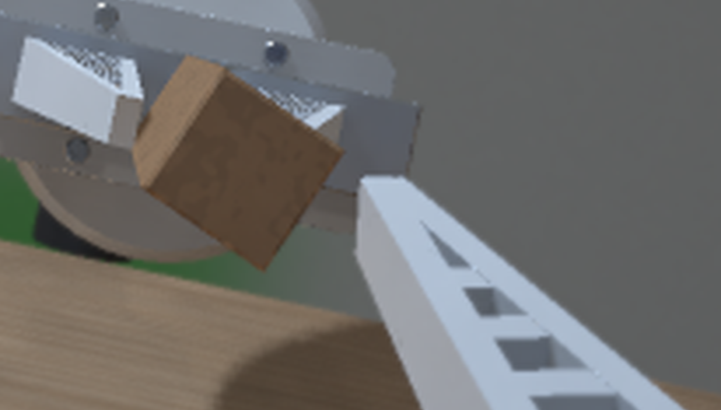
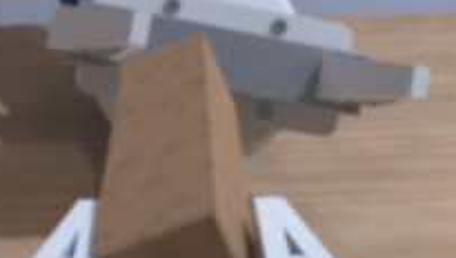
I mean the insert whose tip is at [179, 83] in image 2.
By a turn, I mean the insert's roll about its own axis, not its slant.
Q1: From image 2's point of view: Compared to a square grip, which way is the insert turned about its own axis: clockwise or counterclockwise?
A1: counterclockwise
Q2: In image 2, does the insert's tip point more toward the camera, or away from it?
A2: away
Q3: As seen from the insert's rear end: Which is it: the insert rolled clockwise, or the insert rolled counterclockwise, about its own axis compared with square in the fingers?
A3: counterclockwise
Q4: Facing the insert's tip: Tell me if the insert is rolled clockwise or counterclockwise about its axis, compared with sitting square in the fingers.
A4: clockwise
